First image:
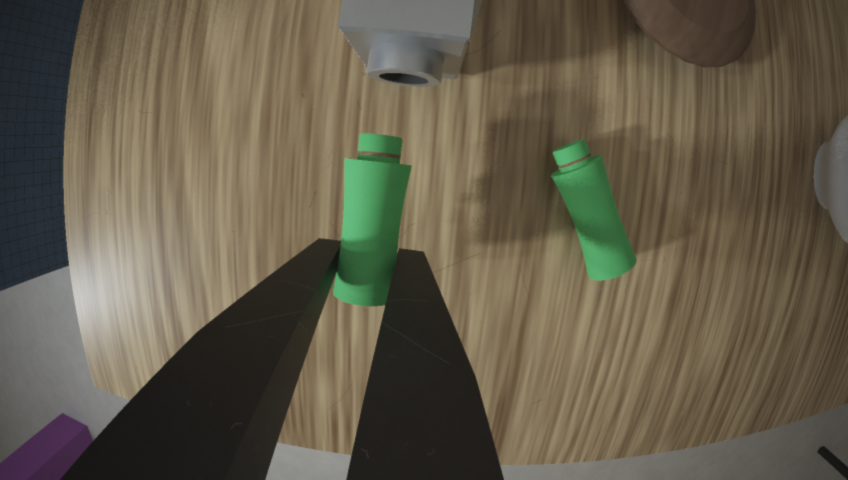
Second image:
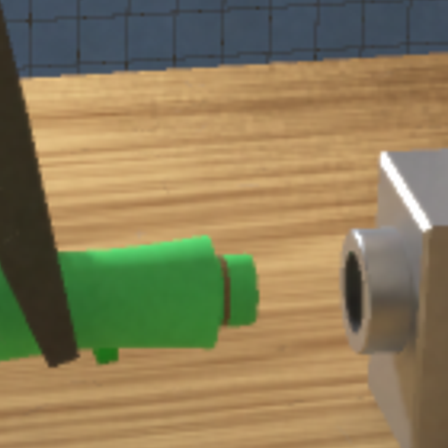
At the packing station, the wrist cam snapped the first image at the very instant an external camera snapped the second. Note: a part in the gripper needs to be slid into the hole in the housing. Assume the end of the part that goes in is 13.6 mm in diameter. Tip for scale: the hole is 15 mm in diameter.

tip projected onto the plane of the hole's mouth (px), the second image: (347, 283)
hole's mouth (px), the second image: (353, 292)
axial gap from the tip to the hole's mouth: 18.9 mm
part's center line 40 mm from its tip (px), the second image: (41, 302)
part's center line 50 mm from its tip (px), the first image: (365, 288)
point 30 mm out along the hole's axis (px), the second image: (198, 302)
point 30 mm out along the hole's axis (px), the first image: (391, 172)
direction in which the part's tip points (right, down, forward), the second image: [0.96, -0.03, 0.29]
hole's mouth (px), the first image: (403, 78)
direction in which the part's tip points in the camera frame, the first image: [0.12, -0.97, -0.19]
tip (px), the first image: (381, 135)
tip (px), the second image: (251, 289)
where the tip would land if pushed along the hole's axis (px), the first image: (389, 77)
